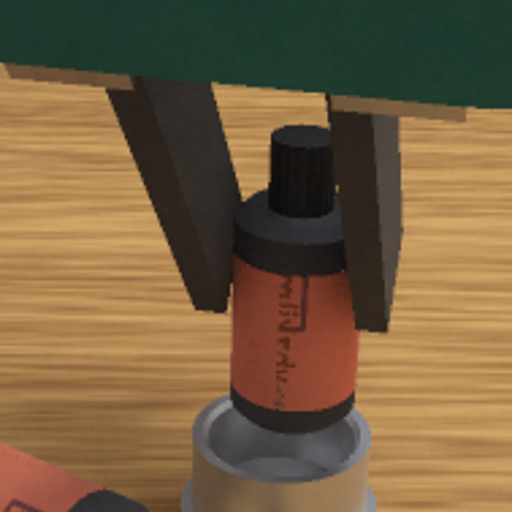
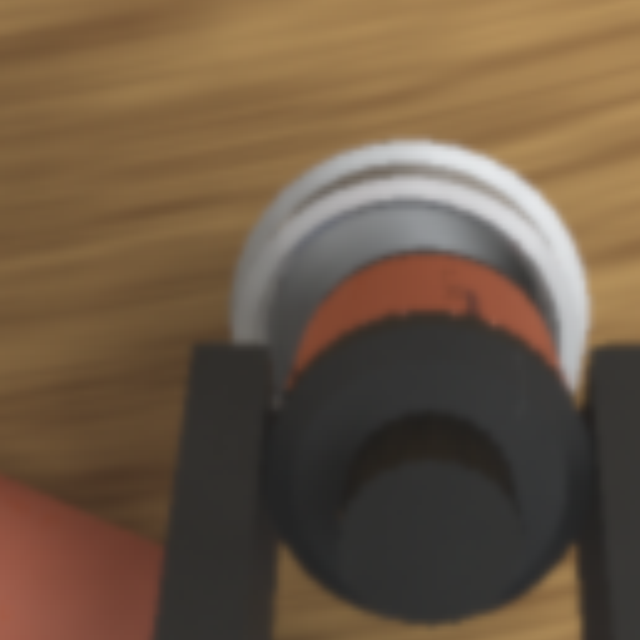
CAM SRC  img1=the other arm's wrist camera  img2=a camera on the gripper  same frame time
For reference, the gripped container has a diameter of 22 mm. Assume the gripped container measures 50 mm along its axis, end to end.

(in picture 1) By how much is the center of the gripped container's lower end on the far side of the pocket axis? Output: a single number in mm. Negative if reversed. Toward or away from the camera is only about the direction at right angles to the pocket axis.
-0.6
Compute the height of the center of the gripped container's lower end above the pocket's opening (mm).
5.7 mm
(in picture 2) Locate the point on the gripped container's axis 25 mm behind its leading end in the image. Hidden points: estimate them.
[428, 435]
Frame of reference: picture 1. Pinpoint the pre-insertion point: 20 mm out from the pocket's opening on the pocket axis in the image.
[285, 332]
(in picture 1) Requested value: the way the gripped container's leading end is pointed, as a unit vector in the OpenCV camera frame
[-0.04, 0.90, 0.44]
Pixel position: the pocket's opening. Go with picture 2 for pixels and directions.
[407, 345]
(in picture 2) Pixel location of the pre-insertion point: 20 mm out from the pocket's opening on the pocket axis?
[404, 397]
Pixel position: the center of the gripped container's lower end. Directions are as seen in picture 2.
[426, 362]
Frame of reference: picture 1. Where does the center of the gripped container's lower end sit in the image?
[291, 406]
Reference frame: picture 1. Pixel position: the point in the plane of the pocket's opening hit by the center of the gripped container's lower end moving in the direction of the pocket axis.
[290, 433]
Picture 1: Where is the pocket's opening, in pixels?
[281, 431]
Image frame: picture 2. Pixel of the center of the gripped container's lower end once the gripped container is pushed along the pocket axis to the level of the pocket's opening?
[426, 349]
